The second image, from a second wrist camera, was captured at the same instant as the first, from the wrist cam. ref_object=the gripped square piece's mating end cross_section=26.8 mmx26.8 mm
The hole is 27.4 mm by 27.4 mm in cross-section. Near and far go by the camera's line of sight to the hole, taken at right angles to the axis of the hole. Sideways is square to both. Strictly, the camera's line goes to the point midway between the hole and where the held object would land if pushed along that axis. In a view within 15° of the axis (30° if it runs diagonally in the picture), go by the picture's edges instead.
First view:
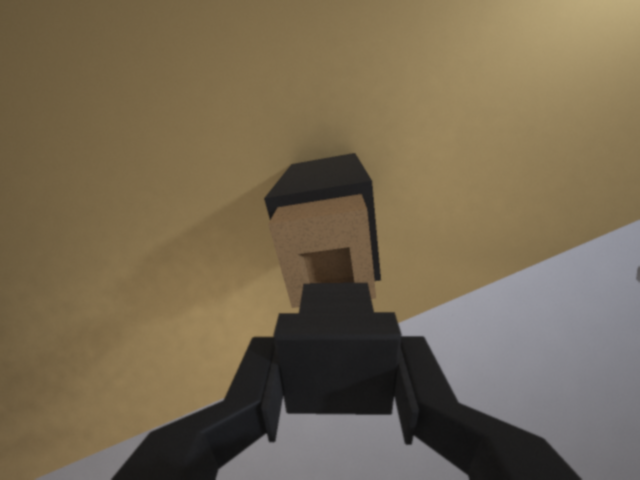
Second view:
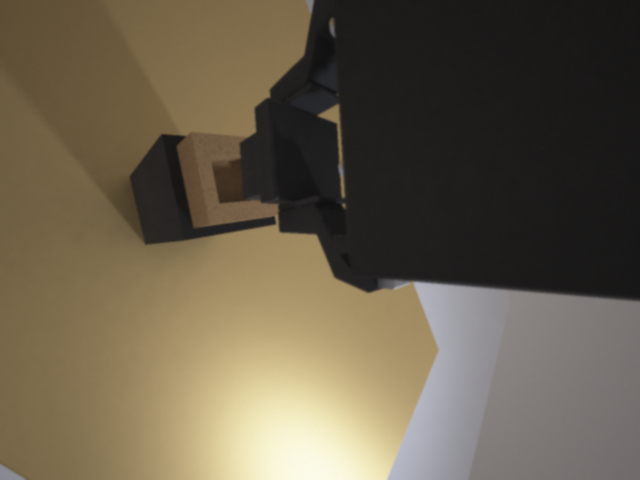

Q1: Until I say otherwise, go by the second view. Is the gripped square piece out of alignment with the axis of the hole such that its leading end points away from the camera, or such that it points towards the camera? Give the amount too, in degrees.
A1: 0 degrees
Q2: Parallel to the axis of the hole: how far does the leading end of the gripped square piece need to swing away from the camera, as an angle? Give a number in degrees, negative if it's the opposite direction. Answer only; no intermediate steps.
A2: 0
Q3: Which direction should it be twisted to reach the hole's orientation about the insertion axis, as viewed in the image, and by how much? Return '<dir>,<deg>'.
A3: counterclockwise,7
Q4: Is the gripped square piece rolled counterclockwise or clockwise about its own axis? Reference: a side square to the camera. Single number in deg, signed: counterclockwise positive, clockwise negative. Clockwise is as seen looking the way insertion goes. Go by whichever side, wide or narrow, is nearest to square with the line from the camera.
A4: -24
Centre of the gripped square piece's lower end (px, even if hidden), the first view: (335, 306)
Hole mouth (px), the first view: (327, 272)
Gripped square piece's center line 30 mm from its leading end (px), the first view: (337, 365)
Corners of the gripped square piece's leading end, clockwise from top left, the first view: (306, 283), (364, 283), (363, 327), (310, 327)
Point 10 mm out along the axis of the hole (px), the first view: (327, 283)
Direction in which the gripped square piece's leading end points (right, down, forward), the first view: [0.04, -0.43, 0.90]
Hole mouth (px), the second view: (237, 178)
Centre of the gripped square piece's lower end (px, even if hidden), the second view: (264, 175)
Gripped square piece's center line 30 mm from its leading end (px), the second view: (302, 159)
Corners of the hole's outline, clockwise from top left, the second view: (209, 153), (253, 155), (261, 199), (219, 203)
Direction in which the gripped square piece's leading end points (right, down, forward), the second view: [-0.69, 0.04, 0.73]
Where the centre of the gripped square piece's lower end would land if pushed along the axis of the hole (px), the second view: (238, 185)
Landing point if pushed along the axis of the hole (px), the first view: (335, 271)
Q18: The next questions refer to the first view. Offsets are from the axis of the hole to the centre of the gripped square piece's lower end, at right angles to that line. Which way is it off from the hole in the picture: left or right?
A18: Right
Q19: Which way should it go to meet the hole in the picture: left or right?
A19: Left
